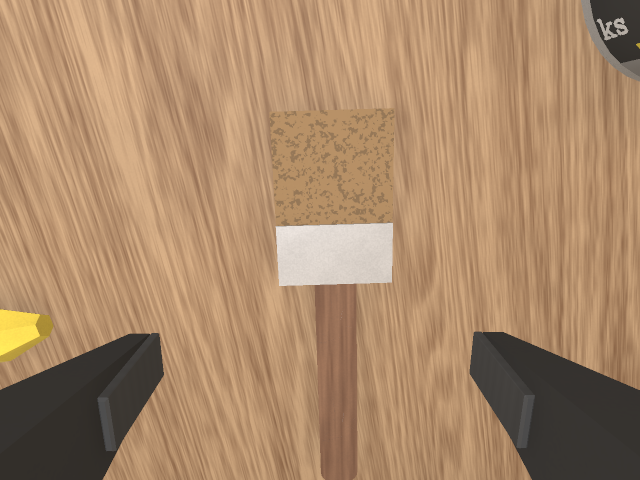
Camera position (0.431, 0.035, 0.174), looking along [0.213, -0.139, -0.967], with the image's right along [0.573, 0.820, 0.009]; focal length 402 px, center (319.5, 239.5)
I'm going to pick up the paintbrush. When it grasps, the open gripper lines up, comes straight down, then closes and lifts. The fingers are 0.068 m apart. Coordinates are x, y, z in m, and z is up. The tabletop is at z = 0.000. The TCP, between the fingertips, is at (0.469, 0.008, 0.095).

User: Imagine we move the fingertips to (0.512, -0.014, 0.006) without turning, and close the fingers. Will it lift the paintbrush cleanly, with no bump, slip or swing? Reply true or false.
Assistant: true

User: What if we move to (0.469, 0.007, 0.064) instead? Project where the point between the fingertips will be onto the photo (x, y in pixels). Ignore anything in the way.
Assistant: (315, 299)

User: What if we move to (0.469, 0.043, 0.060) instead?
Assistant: (415, 228)

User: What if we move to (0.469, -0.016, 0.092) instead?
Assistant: (233, 399)

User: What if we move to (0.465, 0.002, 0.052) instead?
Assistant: (294, 284)
